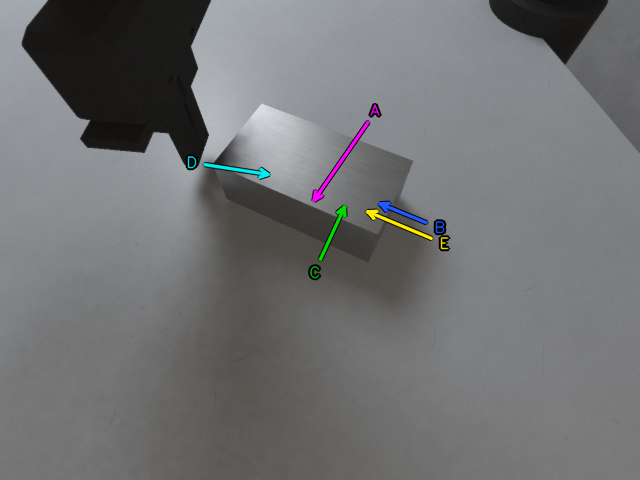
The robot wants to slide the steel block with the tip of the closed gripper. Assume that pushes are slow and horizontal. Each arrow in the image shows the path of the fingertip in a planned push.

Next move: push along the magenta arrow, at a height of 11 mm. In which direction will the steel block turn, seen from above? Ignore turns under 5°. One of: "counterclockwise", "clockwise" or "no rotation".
clockwise
